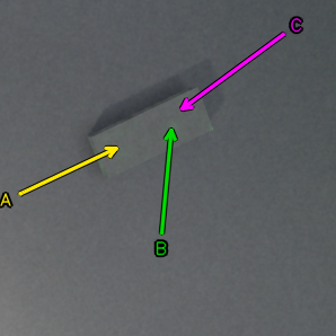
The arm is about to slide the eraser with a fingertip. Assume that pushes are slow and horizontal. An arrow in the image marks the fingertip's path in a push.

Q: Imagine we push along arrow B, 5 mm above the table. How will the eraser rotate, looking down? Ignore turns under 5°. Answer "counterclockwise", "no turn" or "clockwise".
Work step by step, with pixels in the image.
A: The push goes from (161, 233) to (171, 130).
In the image, it goes mostly up.
The center of mass is at (148, 133).
The push's line passes right of the center of mass.
Pushing up, right of the center of mass, turns it counterclockwise.
Answer: counterclockwise
